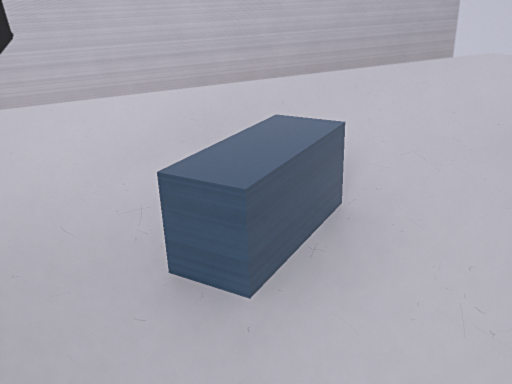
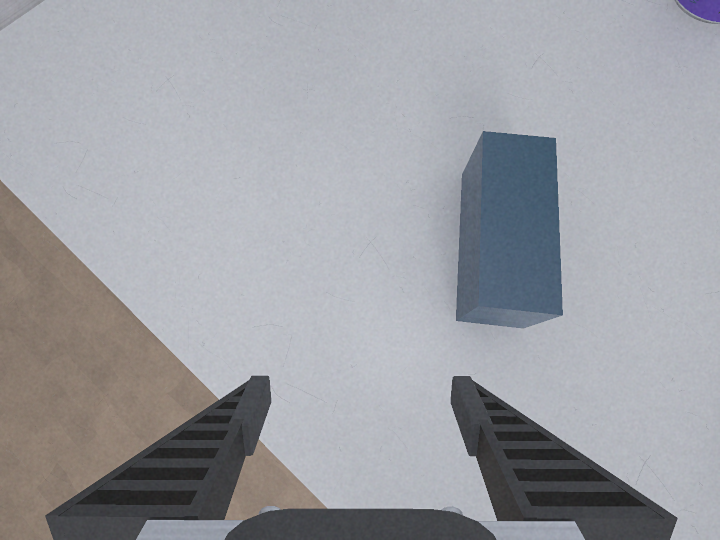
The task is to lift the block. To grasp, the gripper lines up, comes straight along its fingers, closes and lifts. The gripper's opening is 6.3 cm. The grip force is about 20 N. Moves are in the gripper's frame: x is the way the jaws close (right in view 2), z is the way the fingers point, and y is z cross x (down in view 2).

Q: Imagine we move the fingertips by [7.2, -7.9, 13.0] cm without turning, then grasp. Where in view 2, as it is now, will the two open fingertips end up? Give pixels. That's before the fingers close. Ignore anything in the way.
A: [428, 147] and [532, 147]

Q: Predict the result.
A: A finger hits the block on the way in.
